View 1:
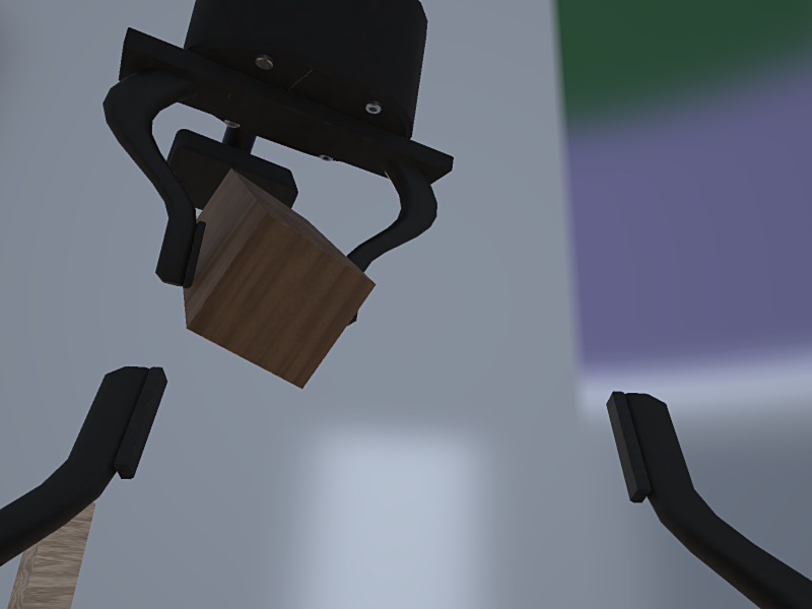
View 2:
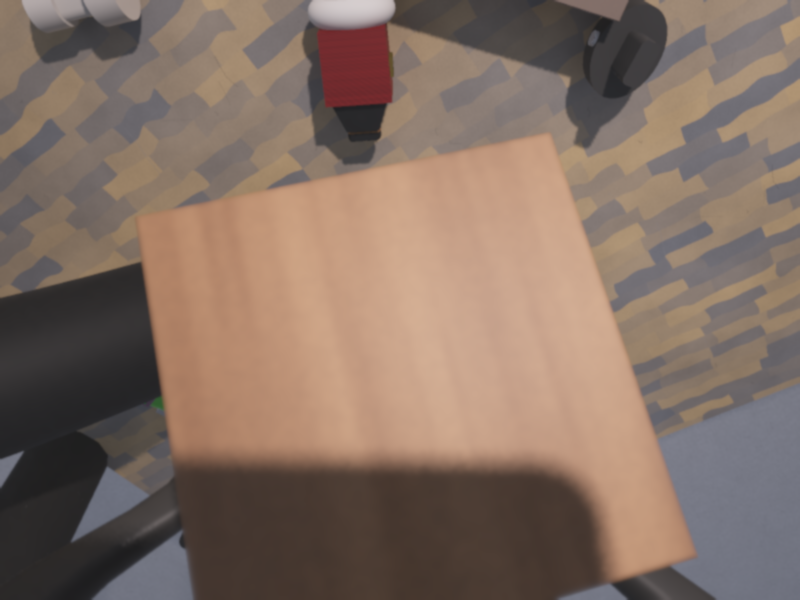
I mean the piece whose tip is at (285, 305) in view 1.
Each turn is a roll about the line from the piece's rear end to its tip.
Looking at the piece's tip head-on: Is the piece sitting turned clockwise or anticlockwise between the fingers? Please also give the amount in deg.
clockwise, 17°

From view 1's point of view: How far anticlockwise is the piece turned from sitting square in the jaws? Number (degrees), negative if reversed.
-17

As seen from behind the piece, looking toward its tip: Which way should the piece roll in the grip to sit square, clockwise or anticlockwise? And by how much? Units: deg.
clockwise, 17°
